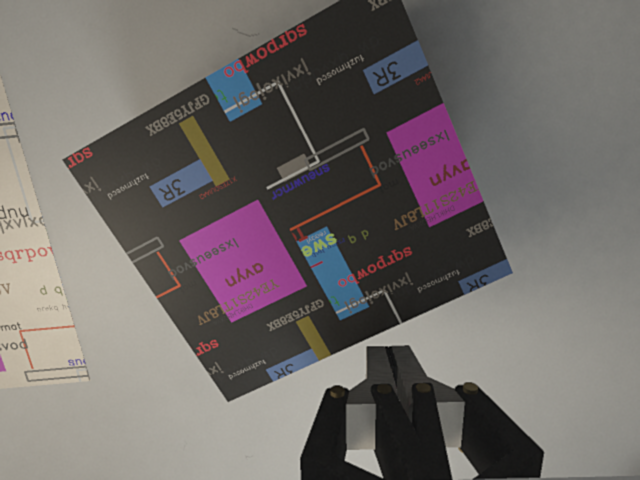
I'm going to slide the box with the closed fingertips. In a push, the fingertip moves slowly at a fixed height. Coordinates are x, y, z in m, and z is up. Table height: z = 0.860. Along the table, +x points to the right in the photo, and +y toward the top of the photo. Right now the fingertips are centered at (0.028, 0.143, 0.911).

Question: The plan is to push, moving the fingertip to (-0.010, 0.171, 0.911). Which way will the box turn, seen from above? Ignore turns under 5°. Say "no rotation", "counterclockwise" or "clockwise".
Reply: clockwise

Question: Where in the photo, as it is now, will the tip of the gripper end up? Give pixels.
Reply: (291, 301)

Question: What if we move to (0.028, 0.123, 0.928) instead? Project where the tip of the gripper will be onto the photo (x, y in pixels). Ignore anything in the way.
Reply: (392, 439)

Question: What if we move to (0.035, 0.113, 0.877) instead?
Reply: (388, 378)

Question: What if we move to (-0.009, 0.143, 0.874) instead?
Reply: (299, 322)

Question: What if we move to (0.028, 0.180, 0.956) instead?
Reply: (420, 338)

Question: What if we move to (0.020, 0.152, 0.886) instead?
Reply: (361, 316)

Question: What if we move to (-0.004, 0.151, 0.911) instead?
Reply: (307, 347)

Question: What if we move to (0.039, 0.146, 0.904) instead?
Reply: (412, 348)
